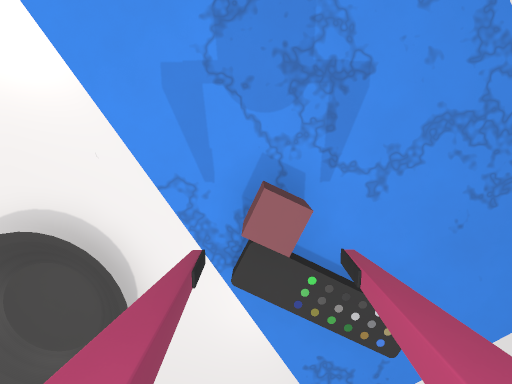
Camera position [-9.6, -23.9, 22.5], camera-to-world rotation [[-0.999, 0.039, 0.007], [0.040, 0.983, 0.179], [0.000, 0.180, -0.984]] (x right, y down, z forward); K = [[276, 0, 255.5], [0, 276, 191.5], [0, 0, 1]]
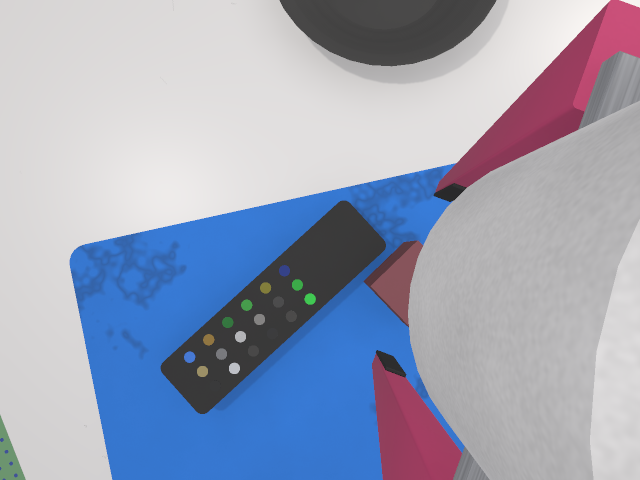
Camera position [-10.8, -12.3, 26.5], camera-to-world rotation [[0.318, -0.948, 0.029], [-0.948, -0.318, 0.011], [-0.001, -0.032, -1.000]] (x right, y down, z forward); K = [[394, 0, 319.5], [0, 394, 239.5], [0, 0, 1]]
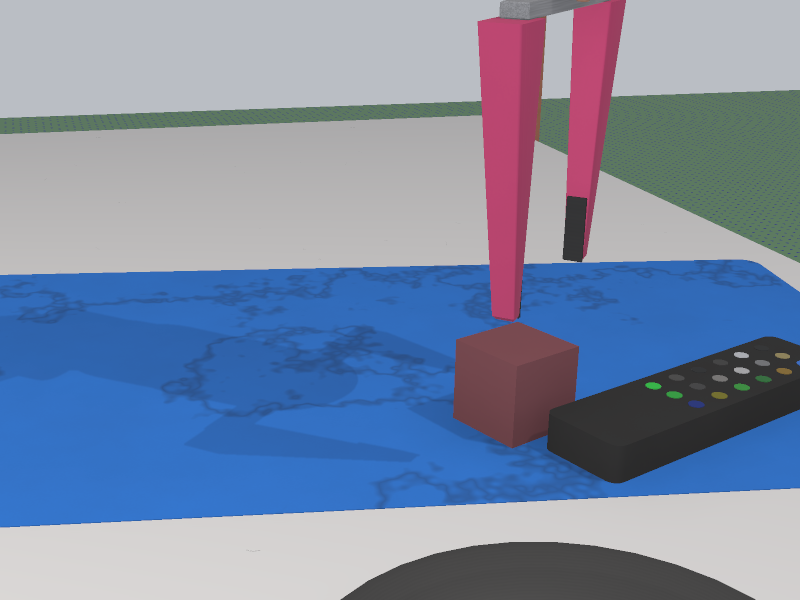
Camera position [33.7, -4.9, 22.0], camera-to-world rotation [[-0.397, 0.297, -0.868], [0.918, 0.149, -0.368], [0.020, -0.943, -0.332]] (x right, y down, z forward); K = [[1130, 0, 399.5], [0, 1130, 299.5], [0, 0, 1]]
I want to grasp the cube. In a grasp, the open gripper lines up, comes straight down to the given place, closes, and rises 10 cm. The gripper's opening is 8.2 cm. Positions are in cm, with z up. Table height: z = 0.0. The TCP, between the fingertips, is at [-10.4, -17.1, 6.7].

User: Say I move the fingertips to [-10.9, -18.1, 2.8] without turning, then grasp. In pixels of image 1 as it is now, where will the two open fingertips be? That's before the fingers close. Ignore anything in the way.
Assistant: [221, 221] and [332, 220]

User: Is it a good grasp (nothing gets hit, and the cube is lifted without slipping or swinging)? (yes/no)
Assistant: yes

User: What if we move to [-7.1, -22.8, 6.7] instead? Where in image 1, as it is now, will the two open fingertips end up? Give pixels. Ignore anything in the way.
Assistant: [140, 164] and [284, 163]

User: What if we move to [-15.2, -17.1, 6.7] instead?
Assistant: [284, 253] and [419, 252]
